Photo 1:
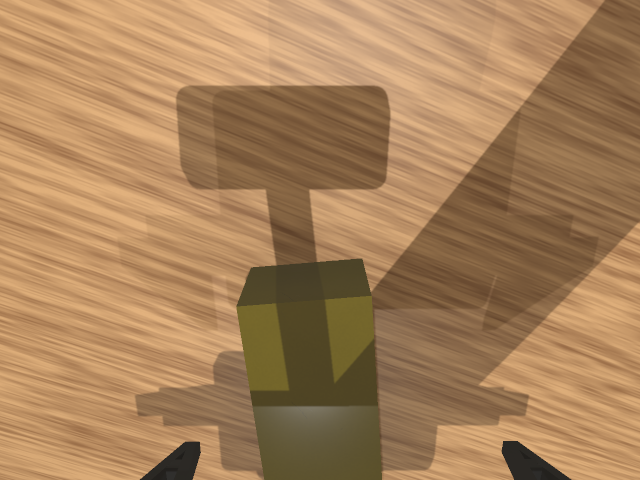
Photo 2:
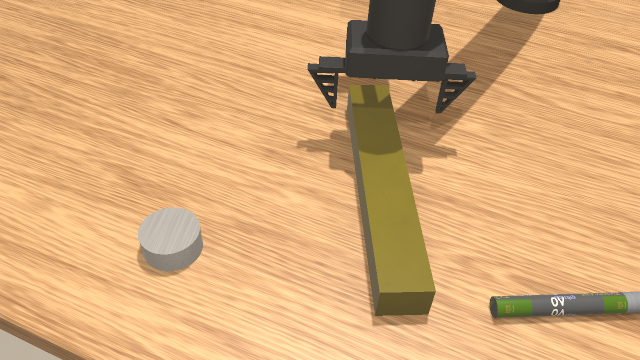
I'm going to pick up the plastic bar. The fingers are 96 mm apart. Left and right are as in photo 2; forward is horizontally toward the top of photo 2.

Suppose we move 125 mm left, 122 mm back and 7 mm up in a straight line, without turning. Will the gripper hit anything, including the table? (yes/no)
no
